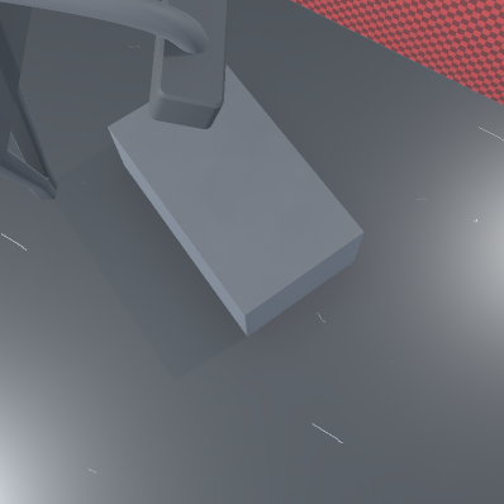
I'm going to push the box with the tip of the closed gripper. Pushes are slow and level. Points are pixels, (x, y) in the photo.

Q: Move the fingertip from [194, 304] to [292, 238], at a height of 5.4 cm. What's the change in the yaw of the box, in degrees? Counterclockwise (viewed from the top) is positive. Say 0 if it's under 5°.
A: 30

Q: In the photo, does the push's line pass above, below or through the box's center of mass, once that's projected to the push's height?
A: Below it

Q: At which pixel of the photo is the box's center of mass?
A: [234, 196]

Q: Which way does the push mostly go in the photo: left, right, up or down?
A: right
